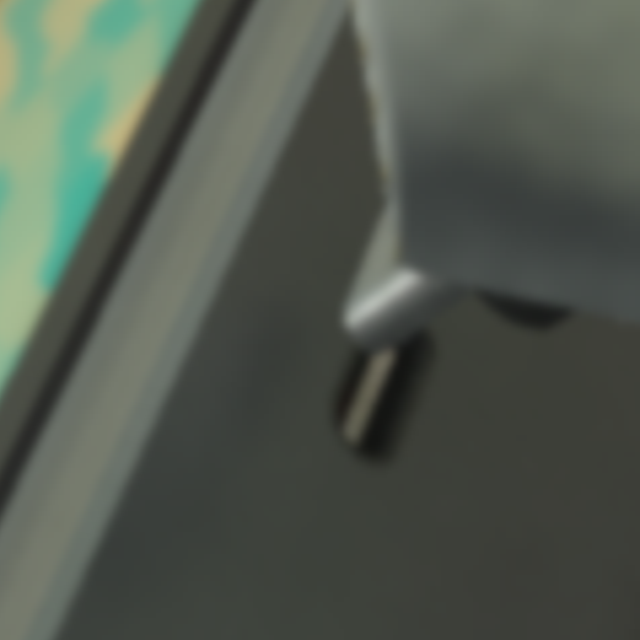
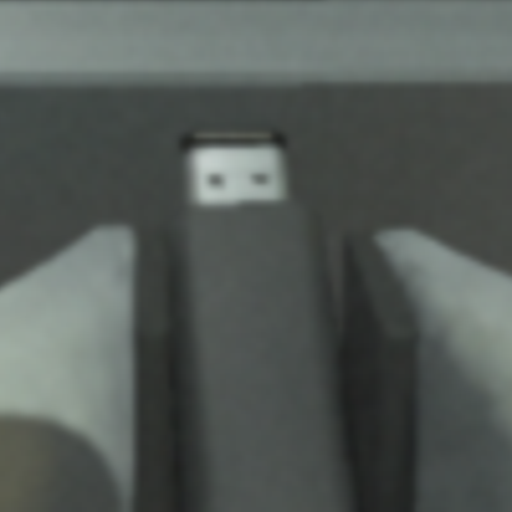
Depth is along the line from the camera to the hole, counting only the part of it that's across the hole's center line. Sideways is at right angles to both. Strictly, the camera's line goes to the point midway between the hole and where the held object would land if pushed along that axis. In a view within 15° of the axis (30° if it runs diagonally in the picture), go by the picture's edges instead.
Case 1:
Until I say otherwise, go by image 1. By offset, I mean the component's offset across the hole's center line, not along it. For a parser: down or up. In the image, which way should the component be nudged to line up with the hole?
down
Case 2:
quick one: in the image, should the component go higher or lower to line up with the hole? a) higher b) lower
b
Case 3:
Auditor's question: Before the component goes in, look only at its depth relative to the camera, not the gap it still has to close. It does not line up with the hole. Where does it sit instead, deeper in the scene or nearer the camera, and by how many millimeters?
Nearer the camera, 1.5 mm
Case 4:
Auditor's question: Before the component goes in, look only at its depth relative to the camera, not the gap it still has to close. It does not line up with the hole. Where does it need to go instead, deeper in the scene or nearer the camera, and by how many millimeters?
Deeper in the scene, 1.5 mm
